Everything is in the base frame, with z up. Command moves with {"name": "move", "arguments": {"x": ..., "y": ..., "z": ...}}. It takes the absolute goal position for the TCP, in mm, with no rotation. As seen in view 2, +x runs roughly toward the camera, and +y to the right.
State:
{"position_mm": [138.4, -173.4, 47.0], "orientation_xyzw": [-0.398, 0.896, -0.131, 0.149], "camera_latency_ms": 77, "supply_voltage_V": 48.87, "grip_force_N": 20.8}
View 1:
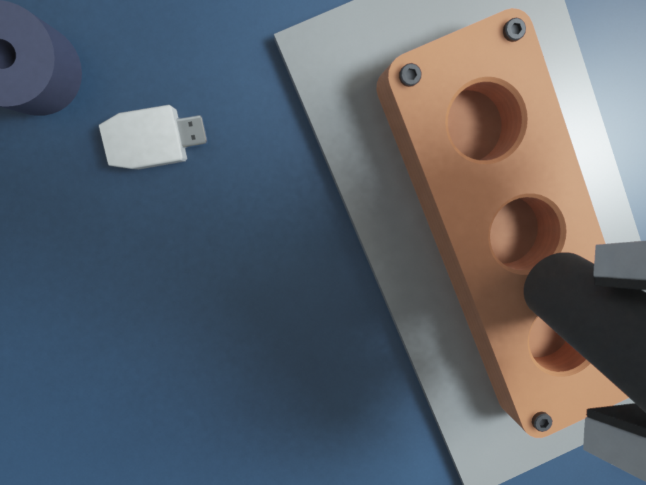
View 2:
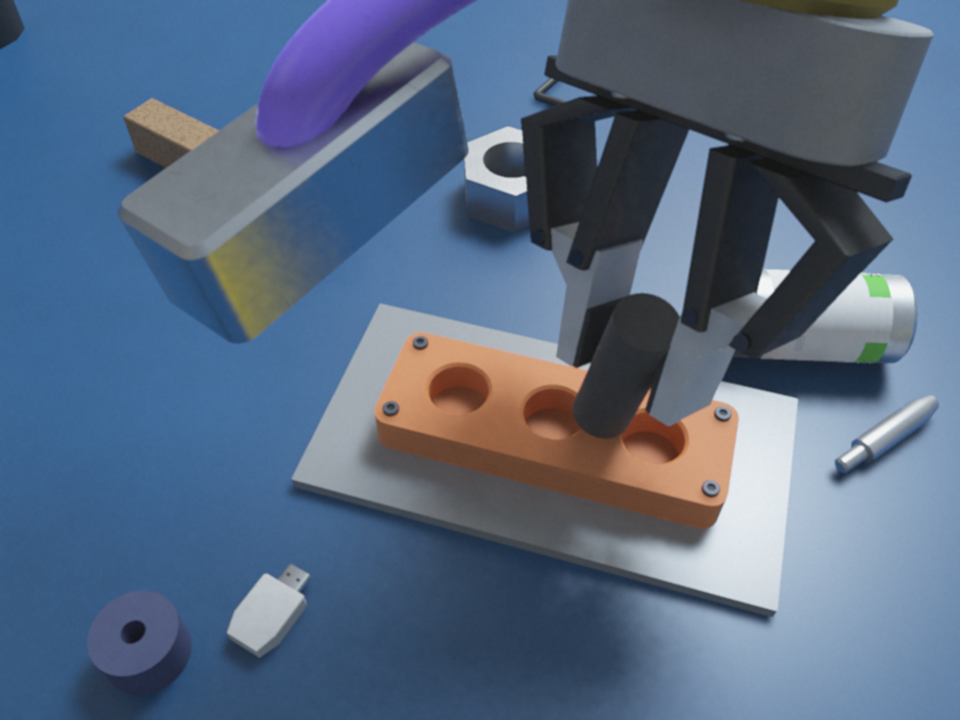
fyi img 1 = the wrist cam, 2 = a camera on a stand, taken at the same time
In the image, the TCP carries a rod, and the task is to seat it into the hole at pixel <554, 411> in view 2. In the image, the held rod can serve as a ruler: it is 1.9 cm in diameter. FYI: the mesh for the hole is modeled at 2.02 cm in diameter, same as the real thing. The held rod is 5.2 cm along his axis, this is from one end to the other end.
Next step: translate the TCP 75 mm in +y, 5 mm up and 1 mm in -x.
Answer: {"name": "move", "arguments": {"x": 137.4, "y": -98.4, "z": 52.0}}
